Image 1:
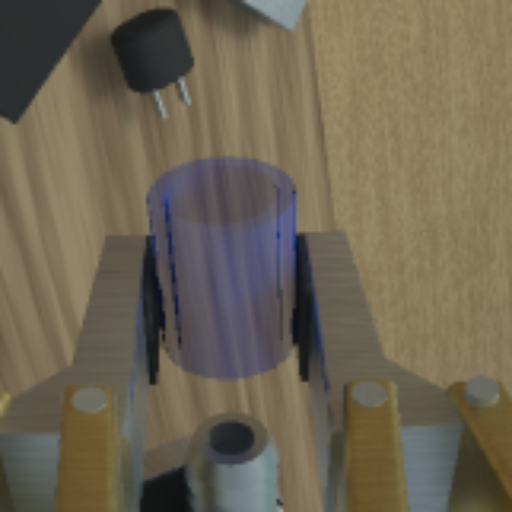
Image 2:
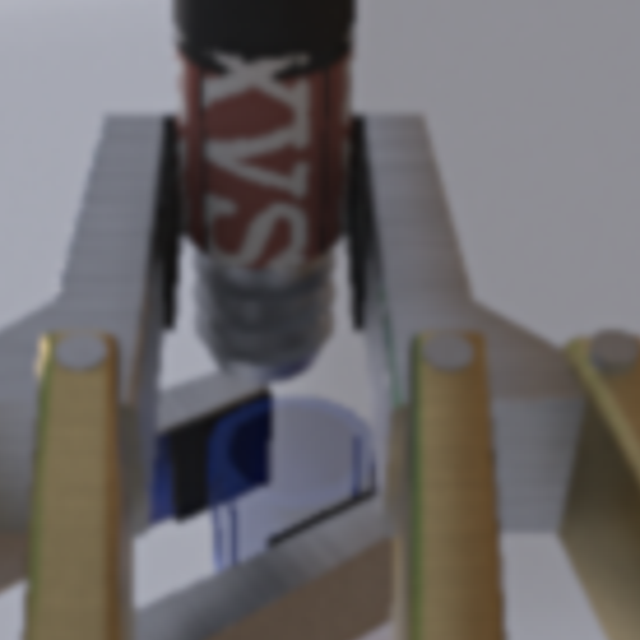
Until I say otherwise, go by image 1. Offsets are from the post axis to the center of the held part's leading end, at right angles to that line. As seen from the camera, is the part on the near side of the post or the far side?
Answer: far
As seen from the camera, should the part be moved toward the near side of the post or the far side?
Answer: near
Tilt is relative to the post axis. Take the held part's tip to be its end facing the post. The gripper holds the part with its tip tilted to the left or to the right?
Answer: The tip is tilted to the right.
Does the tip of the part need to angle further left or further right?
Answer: Further left
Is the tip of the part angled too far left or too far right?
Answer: Too far right
